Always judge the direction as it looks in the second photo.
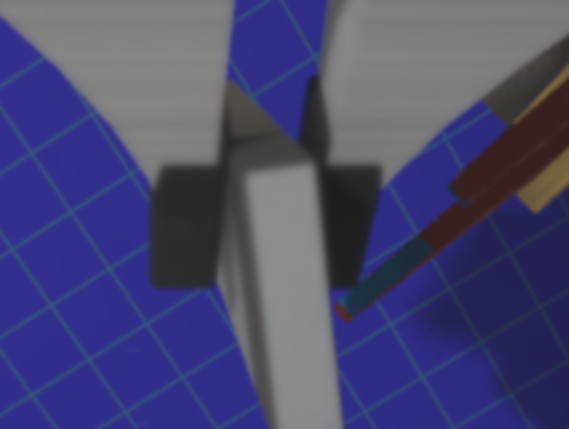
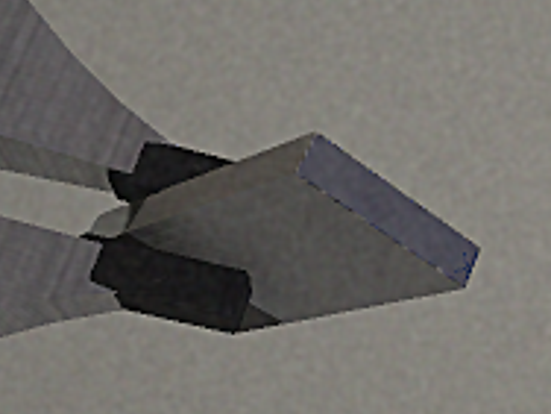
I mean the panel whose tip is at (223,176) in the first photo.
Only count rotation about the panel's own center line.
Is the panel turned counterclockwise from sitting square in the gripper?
No
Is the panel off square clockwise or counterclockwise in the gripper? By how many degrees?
Clockwise, 9°
